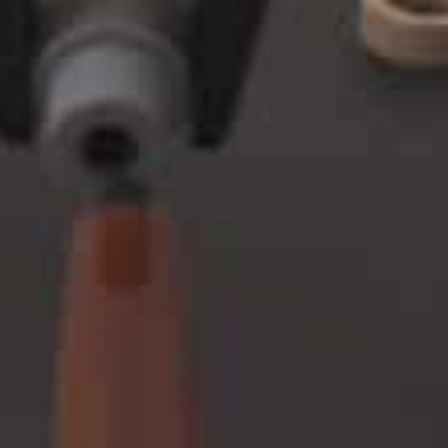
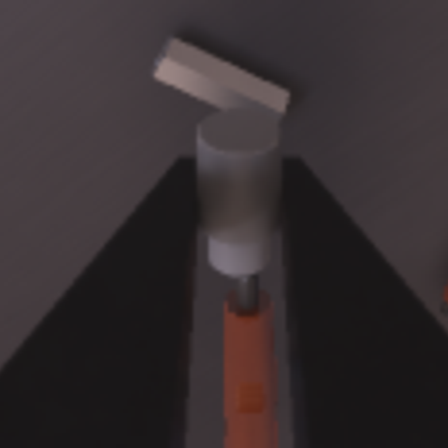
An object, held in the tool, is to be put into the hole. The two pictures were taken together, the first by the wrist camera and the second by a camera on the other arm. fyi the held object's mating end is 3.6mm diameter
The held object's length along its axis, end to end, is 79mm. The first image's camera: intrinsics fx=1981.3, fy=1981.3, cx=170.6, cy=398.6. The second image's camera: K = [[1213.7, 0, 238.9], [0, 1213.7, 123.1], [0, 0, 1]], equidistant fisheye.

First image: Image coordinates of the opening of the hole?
(109, 149)
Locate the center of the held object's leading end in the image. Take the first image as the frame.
(124, 194)
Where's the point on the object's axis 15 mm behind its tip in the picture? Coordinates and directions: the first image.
(125, 322)
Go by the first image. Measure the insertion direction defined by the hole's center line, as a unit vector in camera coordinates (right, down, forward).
[0.00, -0.65, 0.76]
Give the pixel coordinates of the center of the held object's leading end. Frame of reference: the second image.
(247, 271)
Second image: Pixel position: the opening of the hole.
(239, 258)
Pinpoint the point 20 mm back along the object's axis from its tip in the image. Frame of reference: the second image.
(249, 360)
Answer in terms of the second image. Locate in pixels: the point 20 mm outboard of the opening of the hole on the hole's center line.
(239, 350)
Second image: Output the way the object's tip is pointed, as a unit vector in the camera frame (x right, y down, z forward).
[-0.02, -0.83, -0.56]
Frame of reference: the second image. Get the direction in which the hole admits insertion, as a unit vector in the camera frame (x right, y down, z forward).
[0.00, -0.84, -0.55]
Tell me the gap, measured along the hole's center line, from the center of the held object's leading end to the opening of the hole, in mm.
3.9
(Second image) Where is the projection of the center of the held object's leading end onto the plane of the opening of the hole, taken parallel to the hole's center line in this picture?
(247, 253)
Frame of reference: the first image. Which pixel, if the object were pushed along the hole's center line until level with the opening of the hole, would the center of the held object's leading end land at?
(125, 164)
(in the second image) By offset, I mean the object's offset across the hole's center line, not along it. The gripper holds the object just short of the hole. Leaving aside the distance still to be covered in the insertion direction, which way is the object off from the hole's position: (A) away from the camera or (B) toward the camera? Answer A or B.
A
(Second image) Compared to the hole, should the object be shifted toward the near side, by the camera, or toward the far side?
Toward the near side, 1.3 mm.
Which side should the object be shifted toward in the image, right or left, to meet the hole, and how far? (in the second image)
Left, 1.3 mm
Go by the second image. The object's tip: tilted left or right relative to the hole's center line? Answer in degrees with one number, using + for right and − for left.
-1
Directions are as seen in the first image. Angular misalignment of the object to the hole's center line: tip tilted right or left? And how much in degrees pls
1° left
